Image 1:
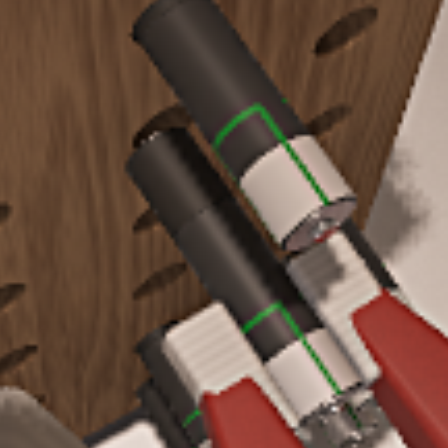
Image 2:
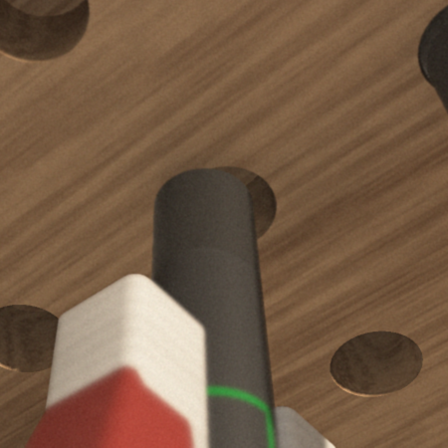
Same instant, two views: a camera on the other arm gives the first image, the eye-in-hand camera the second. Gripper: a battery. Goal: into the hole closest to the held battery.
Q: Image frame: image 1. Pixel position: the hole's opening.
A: [166, 125]

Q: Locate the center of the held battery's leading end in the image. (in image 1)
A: [155, 148]

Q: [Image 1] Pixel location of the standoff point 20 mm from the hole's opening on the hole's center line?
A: [243, 238]

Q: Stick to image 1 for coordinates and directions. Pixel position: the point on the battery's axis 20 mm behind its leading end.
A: [233, 262]

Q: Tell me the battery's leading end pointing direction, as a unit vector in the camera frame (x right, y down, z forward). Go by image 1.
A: [-0.52, -0.81, 0.28]

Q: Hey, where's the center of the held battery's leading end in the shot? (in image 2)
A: [203, 205]

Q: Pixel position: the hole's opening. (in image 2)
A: [224, 209]

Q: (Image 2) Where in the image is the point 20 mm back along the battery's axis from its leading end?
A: [208, 346]

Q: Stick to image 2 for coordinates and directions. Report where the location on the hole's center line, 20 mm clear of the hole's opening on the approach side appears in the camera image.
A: [239, 339]

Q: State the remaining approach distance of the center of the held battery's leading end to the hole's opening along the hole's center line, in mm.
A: 2 mm

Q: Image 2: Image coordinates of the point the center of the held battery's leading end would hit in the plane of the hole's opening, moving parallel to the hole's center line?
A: [202, 195]

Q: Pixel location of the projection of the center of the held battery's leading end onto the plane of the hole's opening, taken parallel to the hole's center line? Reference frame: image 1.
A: [148, 137]

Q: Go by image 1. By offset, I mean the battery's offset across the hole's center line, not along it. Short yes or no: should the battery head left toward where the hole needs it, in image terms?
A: No

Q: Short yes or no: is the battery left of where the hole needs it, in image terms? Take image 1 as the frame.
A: Yes

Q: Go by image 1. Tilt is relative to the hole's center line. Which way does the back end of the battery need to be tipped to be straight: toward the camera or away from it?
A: The back end needs to be tipped toward the camera.

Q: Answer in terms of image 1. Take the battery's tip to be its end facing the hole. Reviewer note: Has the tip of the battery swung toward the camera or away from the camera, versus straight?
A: The tip has swung 3.0° toward the camera.

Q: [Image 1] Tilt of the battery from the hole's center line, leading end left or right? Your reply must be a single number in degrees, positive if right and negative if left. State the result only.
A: -0.6

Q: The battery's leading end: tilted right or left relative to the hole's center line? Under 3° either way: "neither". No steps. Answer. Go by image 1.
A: neither
